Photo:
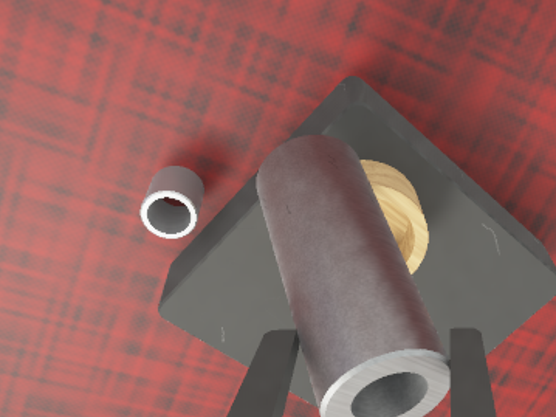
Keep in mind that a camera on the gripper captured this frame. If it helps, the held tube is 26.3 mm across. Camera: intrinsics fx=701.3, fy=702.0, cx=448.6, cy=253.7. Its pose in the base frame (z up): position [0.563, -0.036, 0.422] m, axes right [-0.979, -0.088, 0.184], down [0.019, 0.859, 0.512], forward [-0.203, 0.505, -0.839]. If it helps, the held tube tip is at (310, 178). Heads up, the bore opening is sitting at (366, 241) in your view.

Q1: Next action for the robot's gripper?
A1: Swing the held tube's tail end 10 degrees to the left and 15 degrees nearer to the camera, pivoting on its leading end. Move the held tube 12.5 mm to the right and 22.3 mm further from the camera. Then guide it straight in.

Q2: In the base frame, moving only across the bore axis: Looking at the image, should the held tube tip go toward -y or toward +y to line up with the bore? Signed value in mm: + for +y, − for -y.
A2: 20.8

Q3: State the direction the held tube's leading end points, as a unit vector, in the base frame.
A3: [0.20, -0.24, -0.95]

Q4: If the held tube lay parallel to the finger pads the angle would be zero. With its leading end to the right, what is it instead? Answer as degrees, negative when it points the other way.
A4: -20

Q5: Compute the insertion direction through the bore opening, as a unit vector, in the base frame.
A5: [0.00, 0.00, -1.00]
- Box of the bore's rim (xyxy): [316, 197, 414, 283]
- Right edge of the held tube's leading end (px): (361, 167)
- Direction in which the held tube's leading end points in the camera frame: [-0.35, -0.69, 0.64]
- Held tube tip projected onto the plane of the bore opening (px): (309, 171)
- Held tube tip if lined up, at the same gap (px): (367, 249)
